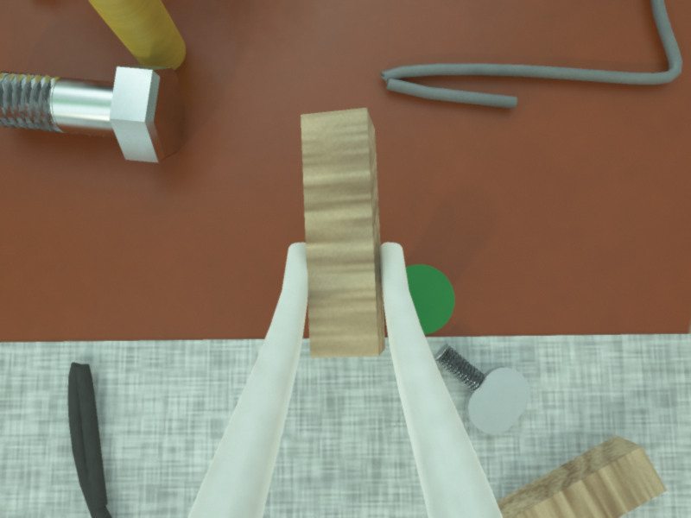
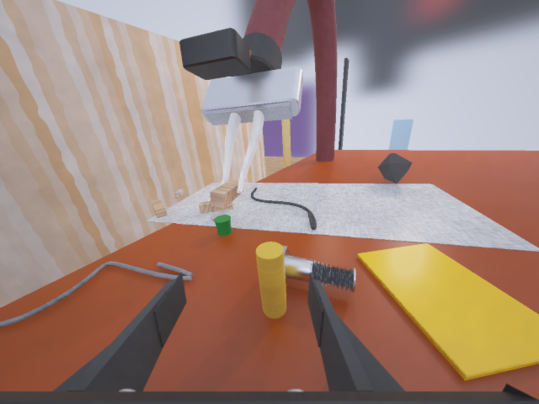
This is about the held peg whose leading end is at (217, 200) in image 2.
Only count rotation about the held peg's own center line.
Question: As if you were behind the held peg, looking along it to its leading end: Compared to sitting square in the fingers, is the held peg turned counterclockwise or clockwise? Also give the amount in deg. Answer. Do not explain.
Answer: 10° counterclockwise
